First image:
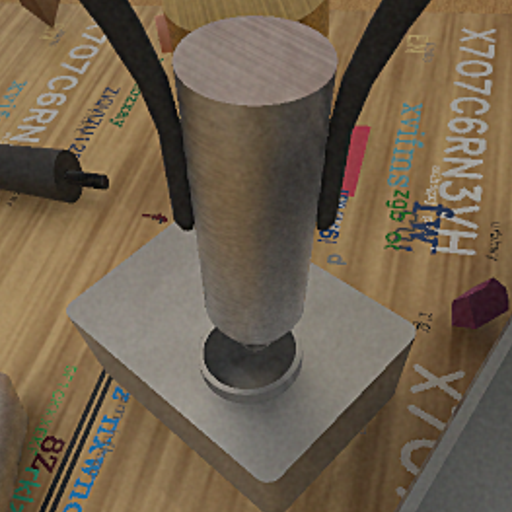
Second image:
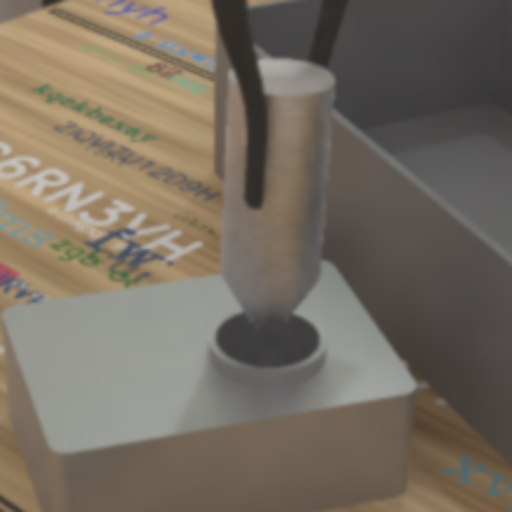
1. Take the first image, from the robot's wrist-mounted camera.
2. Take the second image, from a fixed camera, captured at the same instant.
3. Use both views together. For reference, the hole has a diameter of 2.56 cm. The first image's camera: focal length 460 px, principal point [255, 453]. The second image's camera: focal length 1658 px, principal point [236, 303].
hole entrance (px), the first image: [249, 349]
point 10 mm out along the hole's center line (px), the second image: [268, 302]
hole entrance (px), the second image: [267, 337]
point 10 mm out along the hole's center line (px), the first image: [245, 325]
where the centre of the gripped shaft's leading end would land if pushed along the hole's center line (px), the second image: [267, 332]
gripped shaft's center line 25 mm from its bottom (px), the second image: [272, 231]
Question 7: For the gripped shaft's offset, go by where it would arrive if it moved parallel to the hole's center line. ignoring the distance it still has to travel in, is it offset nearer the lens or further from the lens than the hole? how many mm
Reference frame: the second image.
further from the lens, 2.1 mm
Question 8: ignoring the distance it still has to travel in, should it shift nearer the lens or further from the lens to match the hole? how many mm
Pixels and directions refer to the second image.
nearer the lens, 2.1 mm
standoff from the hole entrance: 2.3 mm
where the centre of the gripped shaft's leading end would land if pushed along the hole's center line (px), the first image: [255, 345]
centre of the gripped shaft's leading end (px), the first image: [255, 340]
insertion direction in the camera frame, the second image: [-0.02, 0.84, 0.54]
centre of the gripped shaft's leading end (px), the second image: [267, 325]
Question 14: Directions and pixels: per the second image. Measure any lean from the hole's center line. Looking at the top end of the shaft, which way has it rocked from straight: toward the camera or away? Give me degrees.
Away from the camera, 4.9°
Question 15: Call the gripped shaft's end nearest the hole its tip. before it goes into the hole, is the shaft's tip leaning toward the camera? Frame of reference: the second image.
yes
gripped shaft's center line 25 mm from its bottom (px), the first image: [255, 267]
